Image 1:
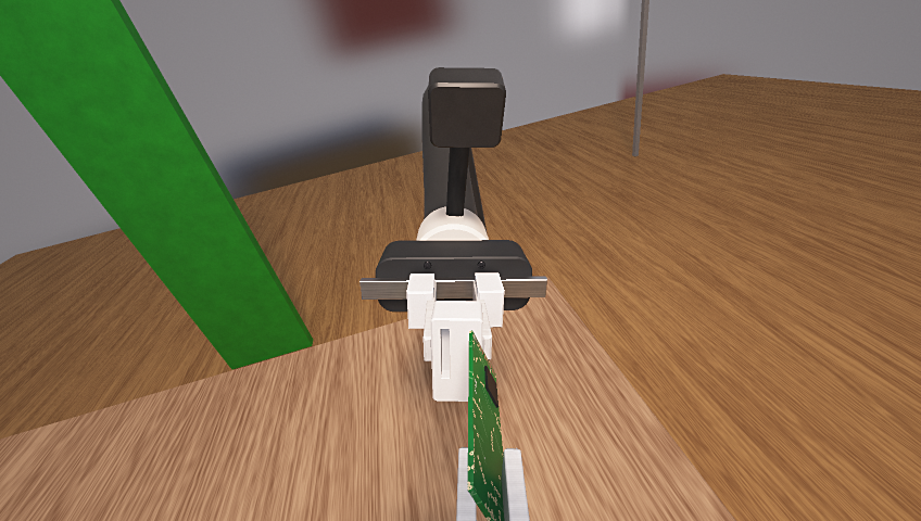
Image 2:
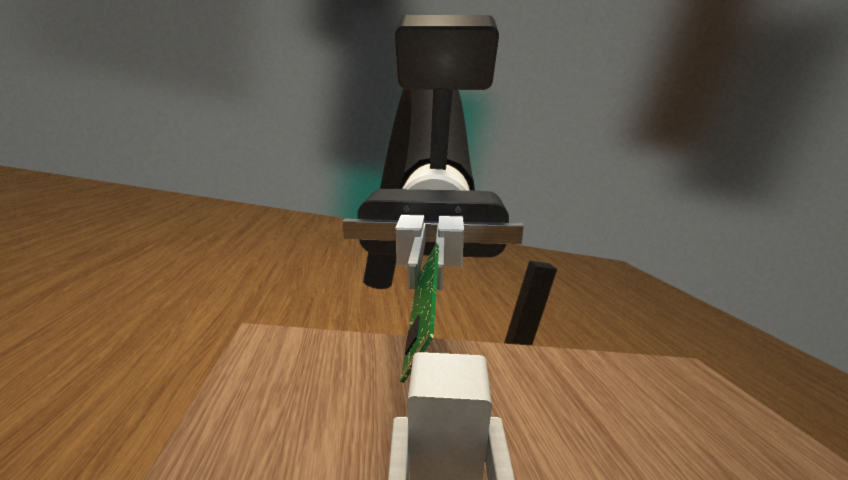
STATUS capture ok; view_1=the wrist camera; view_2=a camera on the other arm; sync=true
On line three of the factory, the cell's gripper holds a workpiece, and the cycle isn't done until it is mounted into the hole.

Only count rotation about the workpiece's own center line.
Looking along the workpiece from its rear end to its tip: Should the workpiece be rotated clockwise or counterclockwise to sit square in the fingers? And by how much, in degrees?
25 deg clockwise
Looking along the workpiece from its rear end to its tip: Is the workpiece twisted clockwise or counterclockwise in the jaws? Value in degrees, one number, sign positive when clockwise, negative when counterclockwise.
-25
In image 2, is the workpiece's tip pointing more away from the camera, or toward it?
toward
